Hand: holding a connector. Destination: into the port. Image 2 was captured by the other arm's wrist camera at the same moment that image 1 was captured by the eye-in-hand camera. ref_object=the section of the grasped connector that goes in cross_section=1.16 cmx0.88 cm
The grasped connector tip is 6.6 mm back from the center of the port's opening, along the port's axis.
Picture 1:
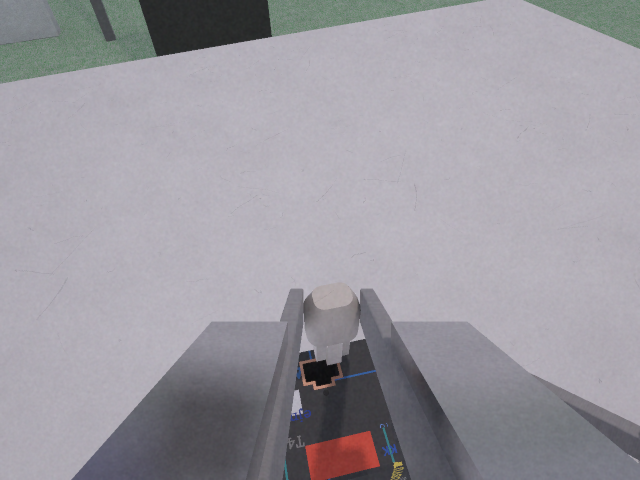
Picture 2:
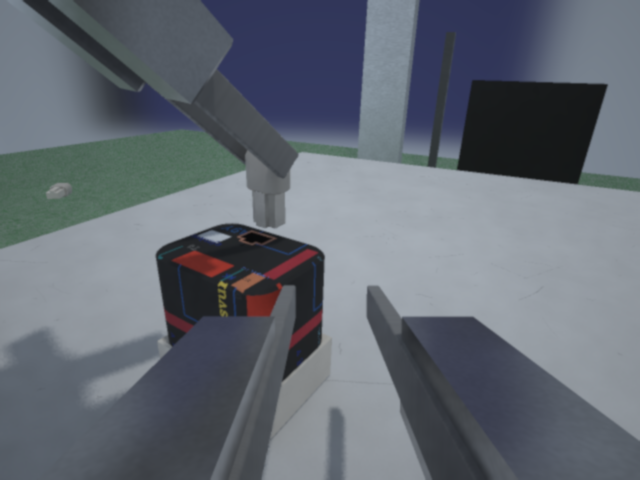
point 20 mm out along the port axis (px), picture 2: [254, 191]
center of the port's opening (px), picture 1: [320, 369]
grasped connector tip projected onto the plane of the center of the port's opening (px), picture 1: [330, 358]
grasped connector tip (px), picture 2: [269, 223]
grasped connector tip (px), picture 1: [330, 349]
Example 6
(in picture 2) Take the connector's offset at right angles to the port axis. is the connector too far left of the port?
no
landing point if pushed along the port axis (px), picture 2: [269, 237]
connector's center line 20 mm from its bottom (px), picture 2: [268, 176]
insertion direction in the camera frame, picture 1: [0.04, 0.69, 0.72]
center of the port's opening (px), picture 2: [256, 237]
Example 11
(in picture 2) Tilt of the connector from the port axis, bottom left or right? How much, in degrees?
0°
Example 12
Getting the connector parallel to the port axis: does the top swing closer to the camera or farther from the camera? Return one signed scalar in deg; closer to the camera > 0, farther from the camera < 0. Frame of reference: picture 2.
-3
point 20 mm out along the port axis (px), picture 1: [318, 341]
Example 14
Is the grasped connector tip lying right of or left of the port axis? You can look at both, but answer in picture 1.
right
